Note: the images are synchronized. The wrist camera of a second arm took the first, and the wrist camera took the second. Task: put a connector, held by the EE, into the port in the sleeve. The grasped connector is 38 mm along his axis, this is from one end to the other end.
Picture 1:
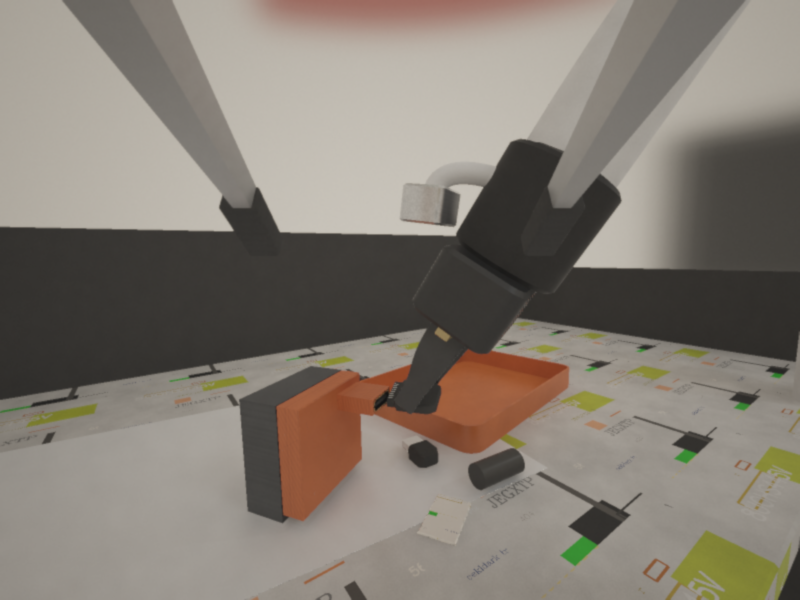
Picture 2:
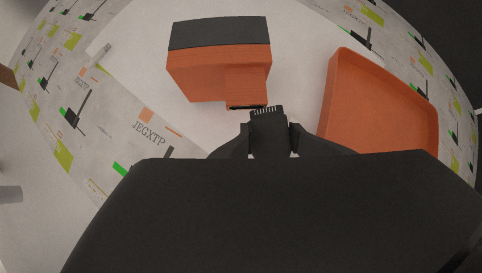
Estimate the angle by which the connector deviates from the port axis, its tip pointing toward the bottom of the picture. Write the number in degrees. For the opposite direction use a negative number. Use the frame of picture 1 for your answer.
2.3
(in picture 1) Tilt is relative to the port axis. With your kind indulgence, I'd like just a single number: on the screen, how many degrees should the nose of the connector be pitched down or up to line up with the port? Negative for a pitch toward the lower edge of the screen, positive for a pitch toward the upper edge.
+2.3°
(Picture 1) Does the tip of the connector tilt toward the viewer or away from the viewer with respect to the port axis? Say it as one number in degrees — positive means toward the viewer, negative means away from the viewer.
3.1
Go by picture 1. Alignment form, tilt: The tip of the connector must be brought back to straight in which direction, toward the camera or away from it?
The tip must be brought back 3.1° away from the camera.
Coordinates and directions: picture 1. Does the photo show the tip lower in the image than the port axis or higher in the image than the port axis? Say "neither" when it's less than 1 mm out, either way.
higher
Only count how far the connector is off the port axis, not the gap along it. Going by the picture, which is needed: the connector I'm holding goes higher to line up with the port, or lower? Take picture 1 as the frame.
lower
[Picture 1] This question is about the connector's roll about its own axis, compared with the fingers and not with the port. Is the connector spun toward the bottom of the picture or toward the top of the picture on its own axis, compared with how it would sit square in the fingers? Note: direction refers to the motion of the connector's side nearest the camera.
down
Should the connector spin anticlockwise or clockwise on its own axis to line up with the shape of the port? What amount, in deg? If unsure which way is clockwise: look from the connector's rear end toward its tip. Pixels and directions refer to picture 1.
clockwise, 22.2°
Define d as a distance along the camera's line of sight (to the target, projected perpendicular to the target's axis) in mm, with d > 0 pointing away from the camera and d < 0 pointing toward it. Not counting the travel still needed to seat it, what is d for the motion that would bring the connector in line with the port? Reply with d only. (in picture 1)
-13
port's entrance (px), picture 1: (381, 400)
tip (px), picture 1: (391, 393)
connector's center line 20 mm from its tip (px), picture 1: (415, 396)
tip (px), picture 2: (265, 108)
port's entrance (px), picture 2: (246, 107)
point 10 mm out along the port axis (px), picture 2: (247, 120)
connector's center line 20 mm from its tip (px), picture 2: (269, 135)
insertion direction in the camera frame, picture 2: [-0.05, -0.99, 0.15]
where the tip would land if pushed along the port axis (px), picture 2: (265, 106)
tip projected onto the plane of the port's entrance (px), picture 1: (389, 393)
